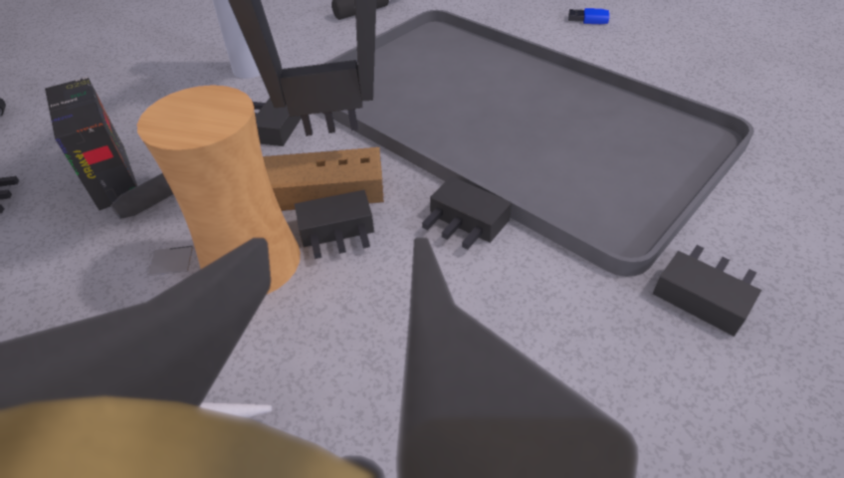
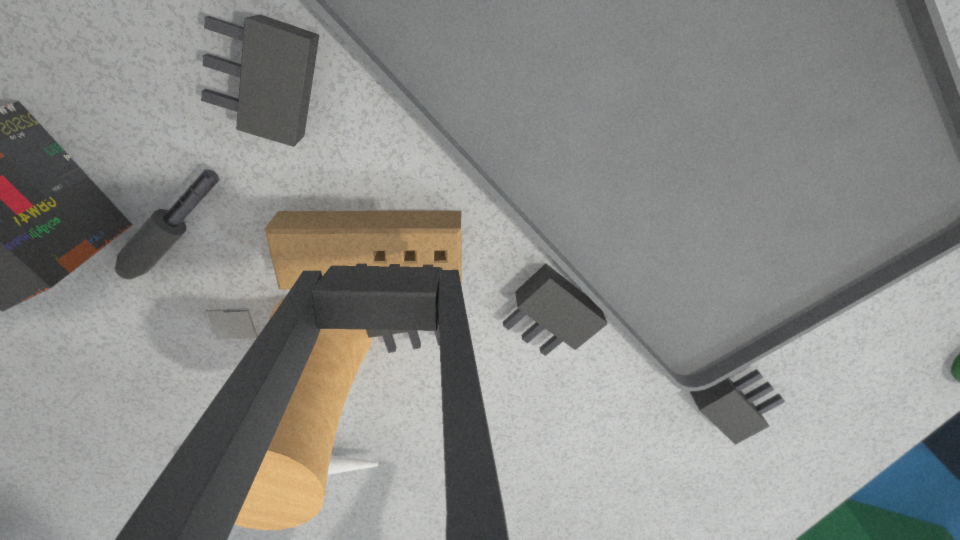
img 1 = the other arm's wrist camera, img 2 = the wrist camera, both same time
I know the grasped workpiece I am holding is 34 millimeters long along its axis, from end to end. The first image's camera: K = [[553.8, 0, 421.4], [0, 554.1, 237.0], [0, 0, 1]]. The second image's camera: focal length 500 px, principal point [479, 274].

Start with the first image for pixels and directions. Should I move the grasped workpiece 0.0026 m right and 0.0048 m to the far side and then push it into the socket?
Not yet. That move goes the wrong way. Tilt the grasped workpiece's tail end 9° to the near side, pivoting on its leading end. Shift the grasped workpiece 0.0026 m right and 0.0048 m to the near side. Then push it straight in.
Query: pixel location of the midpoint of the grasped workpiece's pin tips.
[332, 131]
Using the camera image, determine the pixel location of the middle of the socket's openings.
[342, 161]
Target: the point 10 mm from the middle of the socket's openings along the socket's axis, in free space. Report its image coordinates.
[339, 146]
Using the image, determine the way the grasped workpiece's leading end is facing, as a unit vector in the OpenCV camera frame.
[0.09, 0.79, 0.61]
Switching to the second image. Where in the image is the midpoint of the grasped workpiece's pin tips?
[395, 268]
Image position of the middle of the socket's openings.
[409, 256]
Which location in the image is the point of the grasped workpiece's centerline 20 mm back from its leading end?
[384, 291]
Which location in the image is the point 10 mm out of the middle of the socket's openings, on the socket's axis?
[406, 269]
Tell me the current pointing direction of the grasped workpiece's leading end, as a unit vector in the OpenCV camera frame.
[0.03, -0.39, 0.92]
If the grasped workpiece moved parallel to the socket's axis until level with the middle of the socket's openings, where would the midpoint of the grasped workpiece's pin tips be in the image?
[400, 246]
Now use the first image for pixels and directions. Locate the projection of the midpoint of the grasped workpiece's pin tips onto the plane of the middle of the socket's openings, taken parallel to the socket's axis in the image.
[336, 156]
